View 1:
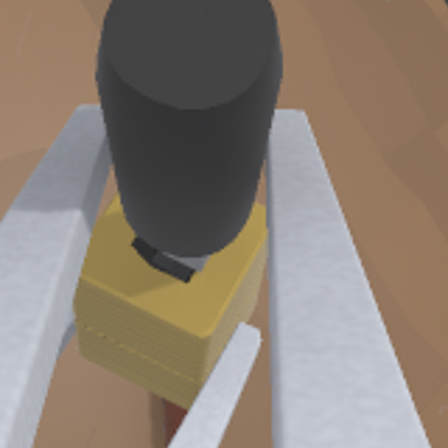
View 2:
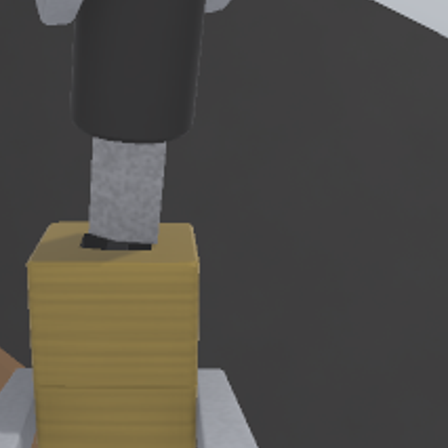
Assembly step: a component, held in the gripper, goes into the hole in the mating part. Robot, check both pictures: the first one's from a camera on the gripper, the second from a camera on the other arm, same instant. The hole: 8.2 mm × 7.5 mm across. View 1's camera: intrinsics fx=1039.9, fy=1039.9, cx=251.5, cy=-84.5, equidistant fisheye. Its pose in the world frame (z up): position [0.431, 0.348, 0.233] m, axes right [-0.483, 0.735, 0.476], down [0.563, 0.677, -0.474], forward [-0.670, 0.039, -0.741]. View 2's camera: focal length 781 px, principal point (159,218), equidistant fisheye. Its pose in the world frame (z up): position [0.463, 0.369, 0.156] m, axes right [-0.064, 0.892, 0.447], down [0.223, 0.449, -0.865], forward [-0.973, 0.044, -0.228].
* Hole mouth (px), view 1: (174,239)
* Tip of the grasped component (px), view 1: (187,226)
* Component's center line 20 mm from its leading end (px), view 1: (188,169)
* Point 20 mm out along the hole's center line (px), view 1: (182,135)
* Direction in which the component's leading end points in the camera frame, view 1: [-0.06, 0.53, 0.85]
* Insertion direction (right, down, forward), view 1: [-0.10, 0.73, 0.68]
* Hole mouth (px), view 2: (116,240)
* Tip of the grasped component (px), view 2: (124,225)
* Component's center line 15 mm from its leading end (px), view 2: (133,94)
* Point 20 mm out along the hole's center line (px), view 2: (114,52)
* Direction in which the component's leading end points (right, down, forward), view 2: [-0.08, 0.88, 0.46]
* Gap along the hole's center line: 1 mm
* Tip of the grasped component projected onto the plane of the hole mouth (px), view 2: (124,236)
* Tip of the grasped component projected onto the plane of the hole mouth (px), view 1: (187,232)
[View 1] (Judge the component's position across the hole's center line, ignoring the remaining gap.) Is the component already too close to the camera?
No
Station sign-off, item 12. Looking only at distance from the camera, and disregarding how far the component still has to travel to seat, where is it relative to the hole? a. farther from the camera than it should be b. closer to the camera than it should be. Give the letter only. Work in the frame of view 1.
a
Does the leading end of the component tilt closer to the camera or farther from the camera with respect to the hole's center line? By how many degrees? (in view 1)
15 degrees farther
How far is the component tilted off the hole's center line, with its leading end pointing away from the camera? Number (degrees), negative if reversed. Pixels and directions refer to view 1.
15
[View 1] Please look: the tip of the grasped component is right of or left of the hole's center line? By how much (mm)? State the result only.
1 mm right
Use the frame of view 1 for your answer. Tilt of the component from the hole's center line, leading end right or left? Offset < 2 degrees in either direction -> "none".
none
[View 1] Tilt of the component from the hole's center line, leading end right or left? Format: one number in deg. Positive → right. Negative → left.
1
